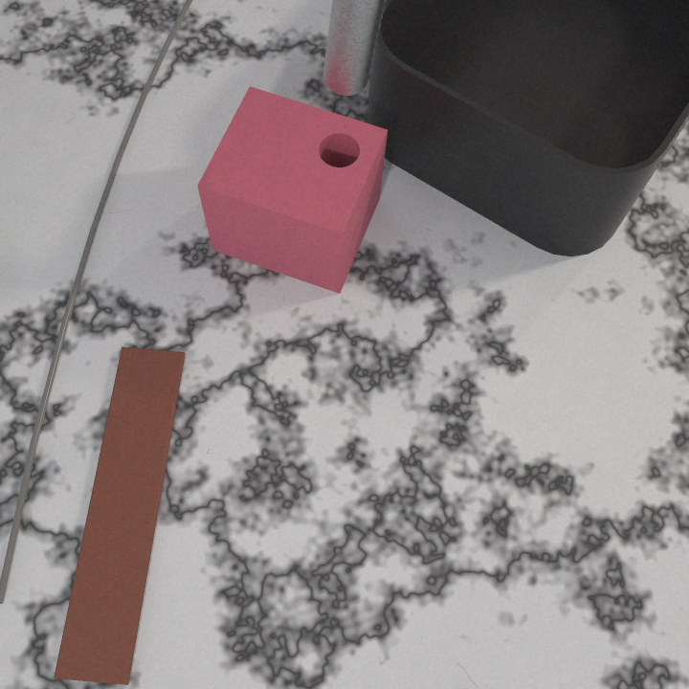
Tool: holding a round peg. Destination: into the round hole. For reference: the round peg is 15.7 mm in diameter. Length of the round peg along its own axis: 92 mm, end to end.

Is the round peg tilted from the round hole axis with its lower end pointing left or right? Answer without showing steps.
left
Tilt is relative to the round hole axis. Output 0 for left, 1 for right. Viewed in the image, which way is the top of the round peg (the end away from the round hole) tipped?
1
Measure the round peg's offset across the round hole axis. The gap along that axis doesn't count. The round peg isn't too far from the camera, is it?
Yes, it is.
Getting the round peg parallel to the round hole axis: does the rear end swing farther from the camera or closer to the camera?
farther
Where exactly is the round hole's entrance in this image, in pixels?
(339, 150)
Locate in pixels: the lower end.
(345, 75)
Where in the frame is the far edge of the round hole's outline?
(339, 133)
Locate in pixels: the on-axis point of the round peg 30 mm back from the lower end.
(355, 22)
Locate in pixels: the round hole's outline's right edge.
(359, 151)
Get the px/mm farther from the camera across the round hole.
2.1
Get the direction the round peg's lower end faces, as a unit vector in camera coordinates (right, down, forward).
[-0.09, 0.24, 0.97]
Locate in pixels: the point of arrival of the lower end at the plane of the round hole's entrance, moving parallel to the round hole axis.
(342, 147)
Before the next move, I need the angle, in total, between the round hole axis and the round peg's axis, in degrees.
11°
